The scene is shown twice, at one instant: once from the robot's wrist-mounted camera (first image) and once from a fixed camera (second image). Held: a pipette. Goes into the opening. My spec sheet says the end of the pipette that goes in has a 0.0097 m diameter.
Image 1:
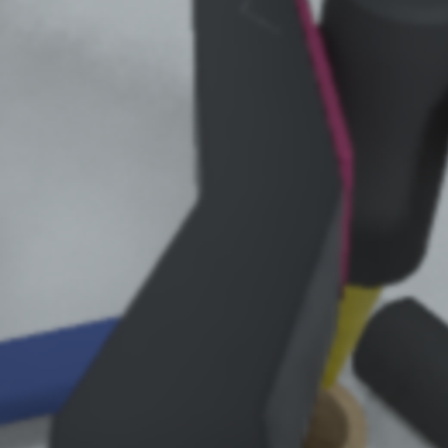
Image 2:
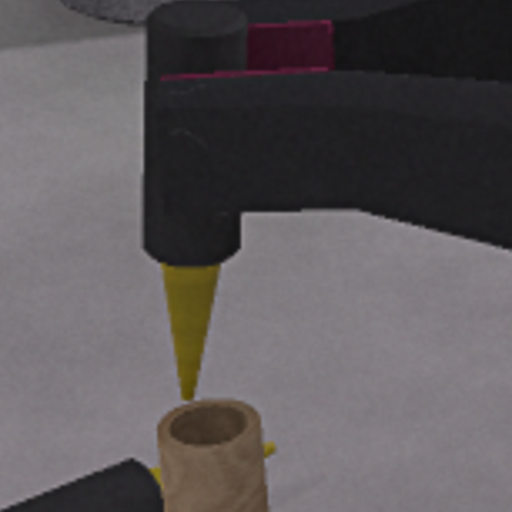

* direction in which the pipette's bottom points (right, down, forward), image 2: [-0.08, 0.95, 0.31]
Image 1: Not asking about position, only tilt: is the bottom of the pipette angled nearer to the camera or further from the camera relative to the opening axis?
further
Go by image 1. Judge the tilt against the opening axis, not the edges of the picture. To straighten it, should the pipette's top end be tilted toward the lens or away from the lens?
Away from the lens, 5 degrees.
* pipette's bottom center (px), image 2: (187, 398)
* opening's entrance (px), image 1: (295, 423)
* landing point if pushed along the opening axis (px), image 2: (189, 413)
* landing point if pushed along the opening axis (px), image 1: (325, 398)
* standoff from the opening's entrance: 2.7 mm
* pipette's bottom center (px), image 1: (326, 381)
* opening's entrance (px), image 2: (208, 425)
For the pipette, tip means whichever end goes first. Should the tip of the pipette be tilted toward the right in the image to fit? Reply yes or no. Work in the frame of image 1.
yes
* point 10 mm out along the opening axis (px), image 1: (298, 360)
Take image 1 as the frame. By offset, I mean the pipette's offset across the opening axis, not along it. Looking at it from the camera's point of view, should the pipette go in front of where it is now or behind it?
front
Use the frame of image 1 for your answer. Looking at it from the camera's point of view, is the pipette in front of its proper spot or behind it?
behind
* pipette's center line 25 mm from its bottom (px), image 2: (191, 246)
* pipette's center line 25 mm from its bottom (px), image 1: (355, 233)
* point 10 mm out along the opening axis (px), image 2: (203, 367)
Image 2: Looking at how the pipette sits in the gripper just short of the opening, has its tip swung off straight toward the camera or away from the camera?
Its tip has swung 4° toward the camera.
